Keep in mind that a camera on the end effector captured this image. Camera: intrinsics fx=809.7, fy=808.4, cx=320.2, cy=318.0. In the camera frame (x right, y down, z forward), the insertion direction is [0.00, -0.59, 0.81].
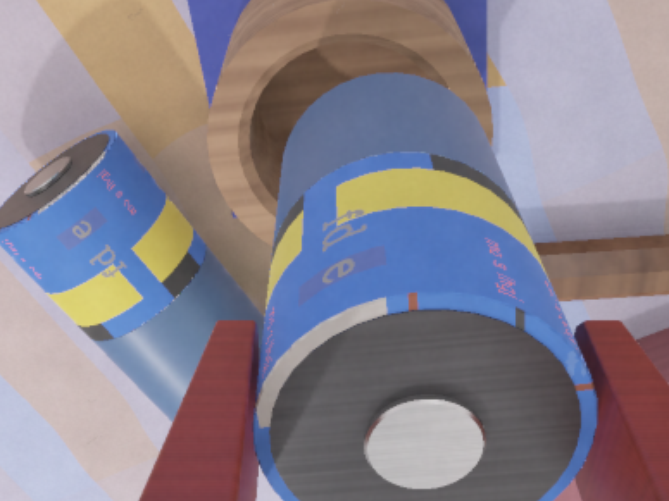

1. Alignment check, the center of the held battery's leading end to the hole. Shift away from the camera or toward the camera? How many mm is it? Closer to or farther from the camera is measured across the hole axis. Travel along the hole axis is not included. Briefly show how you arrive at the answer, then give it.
Tip at (385,175), hole at (349,146)
Gap along the axis ≈ 10.7 mm
Pushed straight in, it lands at (381,147)
Its miss has a component of 4.2 px away from the camera
Scale that way ≈ 5.49 px/mm
Offset = 4.2 / 5.49 = 0.8 mm
Answer: toward, 0.8 mm
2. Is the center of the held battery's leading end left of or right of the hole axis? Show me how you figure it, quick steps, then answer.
Tip at (385,175), hole at (349,146)
Gap along the axis ≈ 10.7 mm
Pushed straight in, it lands at (381,147)
Its miss has a component of 31.8 px right
Scale that way ≈ 5.94 px/mm
Offset = 31.8 / 5.94 = 5.4 mm
Answer: right
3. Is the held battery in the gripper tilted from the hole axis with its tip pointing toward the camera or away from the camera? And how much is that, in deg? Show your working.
If it were straight, the held battery would be seen about 27° from end-on
It's seen about 24° from end-on
Its tail end leans 27 - 24 = 3° toward the camera, so its tip points away from the camera
Answer: away, 3 degrees
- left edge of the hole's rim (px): (250,158)
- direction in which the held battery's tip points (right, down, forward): [0.01, -0.56, 0.83]
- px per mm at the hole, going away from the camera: 5.5
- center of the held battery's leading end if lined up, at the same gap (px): (351,175)
